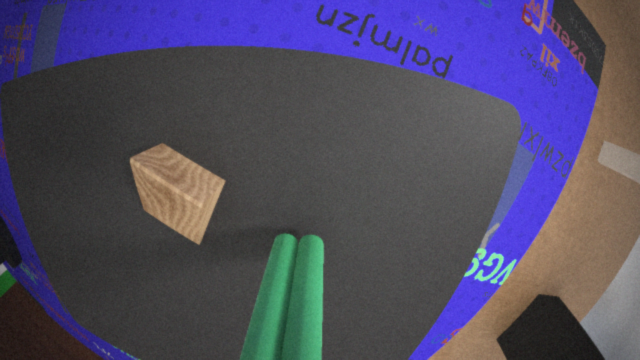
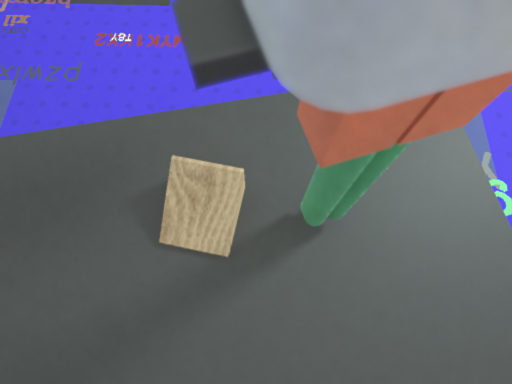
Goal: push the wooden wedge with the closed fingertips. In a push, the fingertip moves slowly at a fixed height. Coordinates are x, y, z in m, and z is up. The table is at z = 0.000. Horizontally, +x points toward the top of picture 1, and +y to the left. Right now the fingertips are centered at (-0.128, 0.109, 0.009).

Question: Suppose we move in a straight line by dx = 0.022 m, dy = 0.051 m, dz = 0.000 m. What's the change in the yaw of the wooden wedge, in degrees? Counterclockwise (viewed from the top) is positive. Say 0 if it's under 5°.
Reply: 0

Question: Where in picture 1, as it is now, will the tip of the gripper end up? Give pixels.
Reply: (188, 201)

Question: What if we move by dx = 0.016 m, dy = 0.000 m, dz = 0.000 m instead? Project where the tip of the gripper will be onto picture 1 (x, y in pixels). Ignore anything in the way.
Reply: (297, 216)

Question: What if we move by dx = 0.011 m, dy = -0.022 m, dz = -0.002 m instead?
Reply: (348, 226)

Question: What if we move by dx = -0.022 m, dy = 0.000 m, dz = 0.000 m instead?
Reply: (300, 281)
